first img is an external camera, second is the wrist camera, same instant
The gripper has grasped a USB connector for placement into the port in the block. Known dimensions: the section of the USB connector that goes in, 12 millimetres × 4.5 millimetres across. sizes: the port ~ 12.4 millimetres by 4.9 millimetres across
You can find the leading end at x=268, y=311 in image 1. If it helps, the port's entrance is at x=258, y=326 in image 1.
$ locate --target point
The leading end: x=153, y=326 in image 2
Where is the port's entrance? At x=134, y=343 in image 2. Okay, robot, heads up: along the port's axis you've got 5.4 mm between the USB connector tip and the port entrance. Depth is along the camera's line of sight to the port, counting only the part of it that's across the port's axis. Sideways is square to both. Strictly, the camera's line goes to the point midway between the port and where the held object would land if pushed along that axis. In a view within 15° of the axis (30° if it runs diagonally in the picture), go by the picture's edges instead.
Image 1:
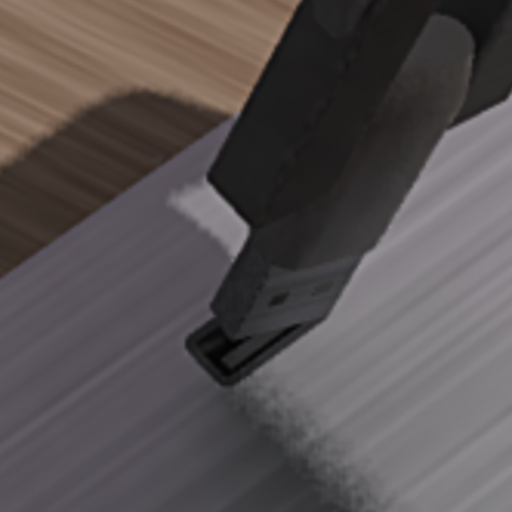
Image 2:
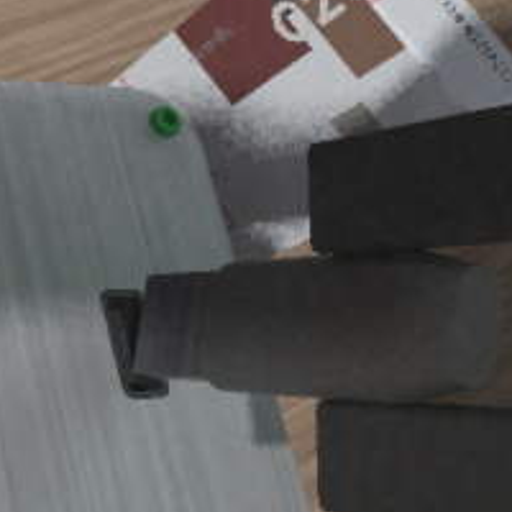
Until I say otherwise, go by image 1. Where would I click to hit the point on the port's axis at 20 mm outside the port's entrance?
x=278, y=227
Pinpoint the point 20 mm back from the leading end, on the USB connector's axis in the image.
x=343, y=181
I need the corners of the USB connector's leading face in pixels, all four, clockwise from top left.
x=206, y=306, x=306, y=280, x=330, y=316, x=229, y=342
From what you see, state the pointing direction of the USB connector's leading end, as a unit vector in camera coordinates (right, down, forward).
[-0.28, 0.64, 0.71]
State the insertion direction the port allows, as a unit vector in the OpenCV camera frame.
[-0.01, 0.51, 0.86]
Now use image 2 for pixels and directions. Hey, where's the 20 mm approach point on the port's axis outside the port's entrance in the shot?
x=251, y=285
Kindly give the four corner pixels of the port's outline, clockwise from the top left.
x=106, y=296, x=138, y=296, x=163, y=390, x=129, y=391
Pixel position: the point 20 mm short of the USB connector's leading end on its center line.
x=287, y=326
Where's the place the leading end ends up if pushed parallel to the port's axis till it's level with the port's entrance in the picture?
x=125, y=340
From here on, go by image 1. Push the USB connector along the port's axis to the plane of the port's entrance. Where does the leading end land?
x=263, y=337
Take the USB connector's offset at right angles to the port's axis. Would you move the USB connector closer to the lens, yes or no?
No
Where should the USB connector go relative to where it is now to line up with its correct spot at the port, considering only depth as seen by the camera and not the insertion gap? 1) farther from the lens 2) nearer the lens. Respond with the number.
1
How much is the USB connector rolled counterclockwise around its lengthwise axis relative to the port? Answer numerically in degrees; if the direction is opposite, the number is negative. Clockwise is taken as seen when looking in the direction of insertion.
-12
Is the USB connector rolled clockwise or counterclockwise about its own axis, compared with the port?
Clockwise
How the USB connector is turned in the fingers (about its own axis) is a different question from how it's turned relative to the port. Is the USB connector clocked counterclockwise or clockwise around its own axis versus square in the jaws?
Clockwise
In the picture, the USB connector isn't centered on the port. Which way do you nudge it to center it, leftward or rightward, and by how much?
Leftward, 1 mm
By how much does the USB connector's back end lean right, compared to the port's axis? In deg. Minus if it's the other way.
12
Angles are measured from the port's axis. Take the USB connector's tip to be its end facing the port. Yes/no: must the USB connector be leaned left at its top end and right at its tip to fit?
yes
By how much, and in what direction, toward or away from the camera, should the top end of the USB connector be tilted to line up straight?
14° toward the camera
